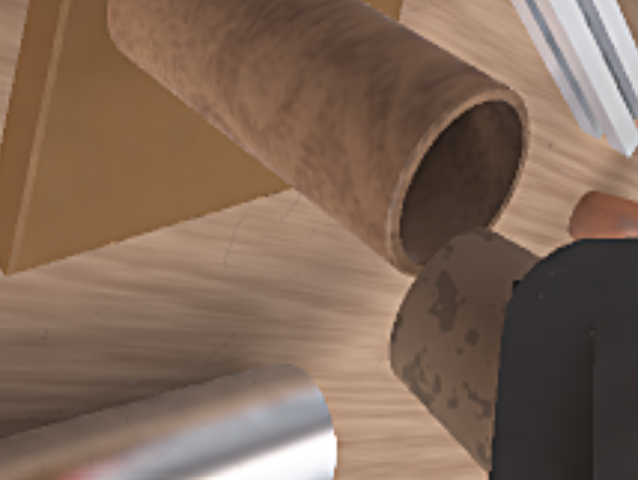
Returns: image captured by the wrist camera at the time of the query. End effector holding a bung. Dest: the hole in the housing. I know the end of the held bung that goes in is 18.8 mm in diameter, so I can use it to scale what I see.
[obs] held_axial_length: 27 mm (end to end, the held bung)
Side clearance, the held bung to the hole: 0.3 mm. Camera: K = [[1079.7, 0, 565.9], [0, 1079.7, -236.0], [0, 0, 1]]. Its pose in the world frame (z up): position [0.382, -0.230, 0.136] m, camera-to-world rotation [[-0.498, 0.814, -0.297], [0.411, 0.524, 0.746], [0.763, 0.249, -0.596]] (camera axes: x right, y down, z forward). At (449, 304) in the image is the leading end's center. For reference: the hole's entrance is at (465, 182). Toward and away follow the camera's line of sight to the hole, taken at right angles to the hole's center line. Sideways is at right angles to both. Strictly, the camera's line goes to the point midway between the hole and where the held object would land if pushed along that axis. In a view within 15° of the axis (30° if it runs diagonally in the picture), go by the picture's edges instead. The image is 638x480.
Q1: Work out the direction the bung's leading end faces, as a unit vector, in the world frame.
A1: [0.00, 0.01, -1.00]

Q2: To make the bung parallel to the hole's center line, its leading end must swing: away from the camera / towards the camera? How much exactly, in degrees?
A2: 1° towards

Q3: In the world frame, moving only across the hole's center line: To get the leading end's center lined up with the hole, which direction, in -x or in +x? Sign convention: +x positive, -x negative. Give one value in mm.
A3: -10.7

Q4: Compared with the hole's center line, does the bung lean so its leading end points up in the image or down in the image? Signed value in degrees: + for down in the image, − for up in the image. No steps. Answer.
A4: 0

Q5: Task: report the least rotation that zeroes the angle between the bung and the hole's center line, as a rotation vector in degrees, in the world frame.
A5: [-1, 0, 0]

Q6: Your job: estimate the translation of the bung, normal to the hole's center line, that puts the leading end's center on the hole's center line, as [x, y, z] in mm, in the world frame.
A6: [-10.7, 0.8, 0.0]
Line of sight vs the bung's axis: 60°
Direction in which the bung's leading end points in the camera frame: [-0.76, -0.24, 0.60]

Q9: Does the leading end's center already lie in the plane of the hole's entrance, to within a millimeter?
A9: No
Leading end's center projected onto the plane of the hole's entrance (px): (409, 272)
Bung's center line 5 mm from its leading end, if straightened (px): (483, 331)
